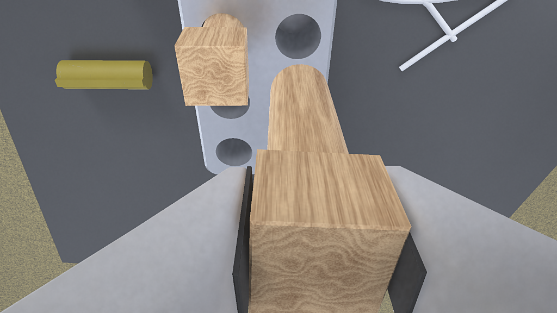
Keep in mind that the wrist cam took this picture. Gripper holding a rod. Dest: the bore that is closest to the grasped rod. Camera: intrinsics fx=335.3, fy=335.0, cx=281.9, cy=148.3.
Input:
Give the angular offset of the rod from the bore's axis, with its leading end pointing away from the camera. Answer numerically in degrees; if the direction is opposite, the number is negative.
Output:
5.6

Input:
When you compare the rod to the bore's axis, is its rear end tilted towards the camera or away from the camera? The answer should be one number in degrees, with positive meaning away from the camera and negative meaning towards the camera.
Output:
-5.6

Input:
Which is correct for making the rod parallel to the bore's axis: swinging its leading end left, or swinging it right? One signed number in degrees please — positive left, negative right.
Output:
0.9
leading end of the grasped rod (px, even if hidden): (299, 90)
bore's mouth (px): (298, 37)
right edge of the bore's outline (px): (320, 32)
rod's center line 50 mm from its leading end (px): (307, 161)
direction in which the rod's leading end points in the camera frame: [-0.01, -0.55, 0.83]
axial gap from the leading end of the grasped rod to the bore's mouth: 55 mm
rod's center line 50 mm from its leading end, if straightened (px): (313, 173)
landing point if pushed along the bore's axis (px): (290, 40)
